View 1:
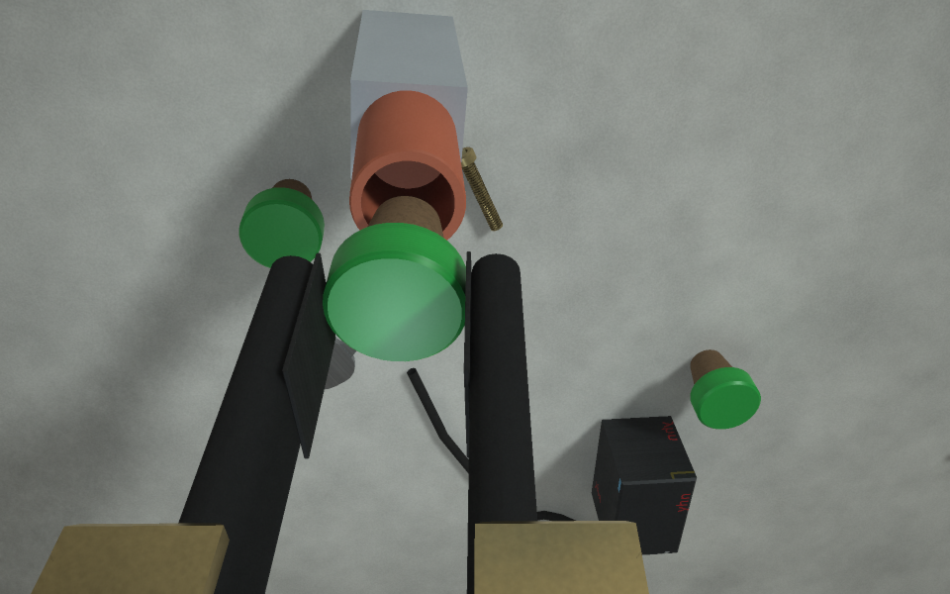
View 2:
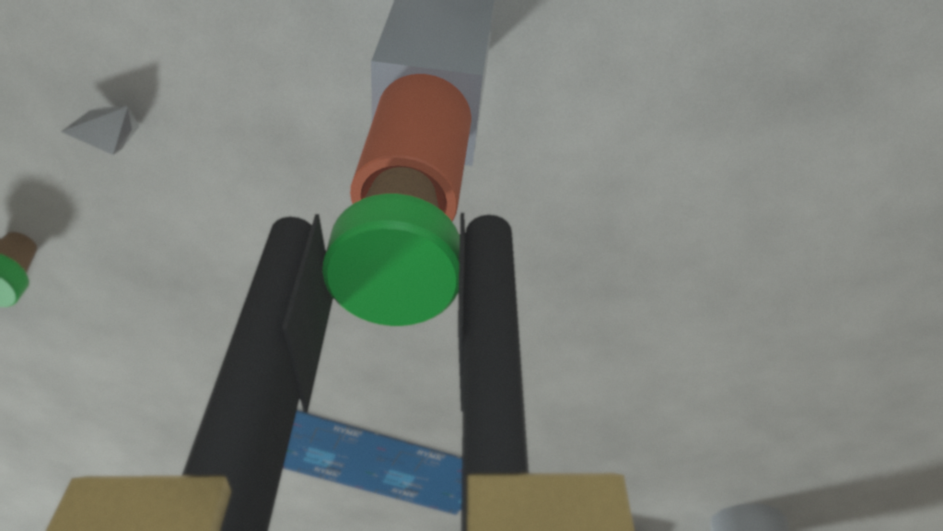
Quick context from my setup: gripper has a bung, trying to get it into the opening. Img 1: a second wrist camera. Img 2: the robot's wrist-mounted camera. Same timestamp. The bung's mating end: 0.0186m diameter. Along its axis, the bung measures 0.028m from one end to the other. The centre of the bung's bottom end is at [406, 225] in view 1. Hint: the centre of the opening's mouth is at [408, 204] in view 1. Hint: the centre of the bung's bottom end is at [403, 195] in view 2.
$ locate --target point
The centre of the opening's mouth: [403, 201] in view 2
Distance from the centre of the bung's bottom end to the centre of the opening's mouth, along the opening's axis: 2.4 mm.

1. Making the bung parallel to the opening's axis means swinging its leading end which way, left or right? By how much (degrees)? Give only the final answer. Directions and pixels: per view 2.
right, 3.5°
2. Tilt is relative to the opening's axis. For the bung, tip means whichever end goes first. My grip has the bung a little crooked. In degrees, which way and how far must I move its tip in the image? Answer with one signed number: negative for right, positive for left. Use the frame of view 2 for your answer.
-3.5°
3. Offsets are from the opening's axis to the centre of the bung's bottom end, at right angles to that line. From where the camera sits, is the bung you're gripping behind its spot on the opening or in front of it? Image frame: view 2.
In front
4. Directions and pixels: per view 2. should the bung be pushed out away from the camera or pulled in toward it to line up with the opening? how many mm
pushed out away from the camera, 4 mm
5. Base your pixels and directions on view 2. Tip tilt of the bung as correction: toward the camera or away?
As correction, the tip should be tilted 5.5° toward the camera.
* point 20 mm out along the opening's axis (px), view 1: [408, 254]
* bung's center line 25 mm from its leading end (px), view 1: [396, 301]
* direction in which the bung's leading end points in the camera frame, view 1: [0.00, -0.64, 0.77]
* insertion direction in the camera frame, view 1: [-0.08, -0.57, 0.81]
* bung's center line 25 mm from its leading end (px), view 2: [393, 269]
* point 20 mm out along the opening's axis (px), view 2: [388, 263]
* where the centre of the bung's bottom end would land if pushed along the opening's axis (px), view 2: [404, 188]
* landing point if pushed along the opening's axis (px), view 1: [406, 219]
